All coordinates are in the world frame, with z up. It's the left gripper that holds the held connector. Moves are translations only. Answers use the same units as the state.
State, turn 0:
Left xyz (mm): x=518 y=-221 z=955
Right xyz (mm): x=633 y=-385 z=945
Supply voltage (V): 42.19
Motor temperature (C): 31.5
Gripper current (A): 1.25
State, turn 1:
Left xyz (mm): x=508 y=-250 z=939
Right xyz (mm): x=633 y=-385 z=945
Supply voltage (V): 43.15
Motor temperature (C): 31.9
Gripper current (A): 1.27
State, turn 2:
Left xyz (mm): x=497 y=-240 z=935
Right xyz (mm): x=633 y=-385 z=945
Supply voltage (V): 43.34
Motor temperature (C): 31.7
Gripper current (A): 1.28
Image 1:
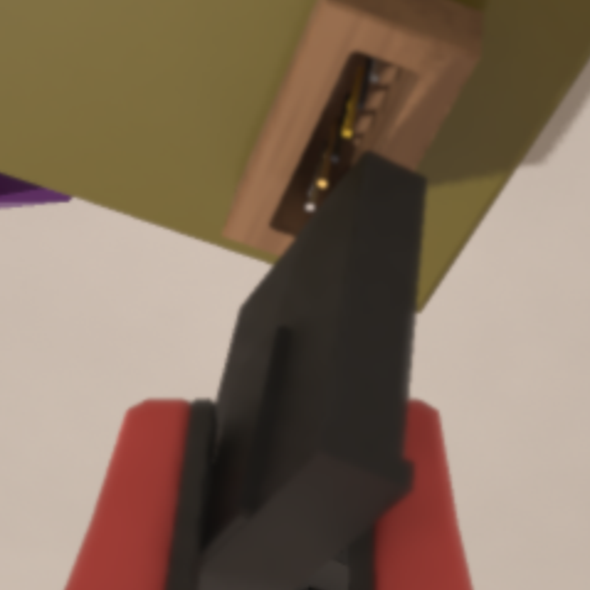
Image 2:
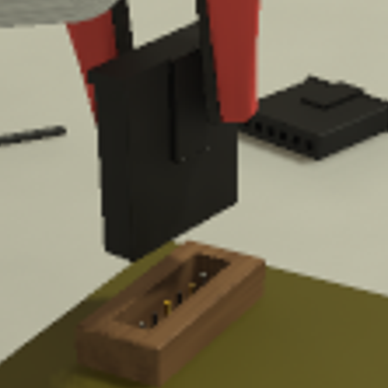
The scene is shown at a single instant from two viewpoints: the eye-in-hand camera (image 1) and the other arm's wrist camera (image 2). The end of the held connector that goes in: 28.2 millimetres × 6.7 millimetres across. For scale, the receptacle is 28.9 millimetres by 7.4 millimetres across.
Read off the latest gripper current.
1.28 A
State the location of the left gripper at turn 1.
x=508 y=-250 z=939
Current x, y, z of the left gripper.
x=497 y=-240 z=935
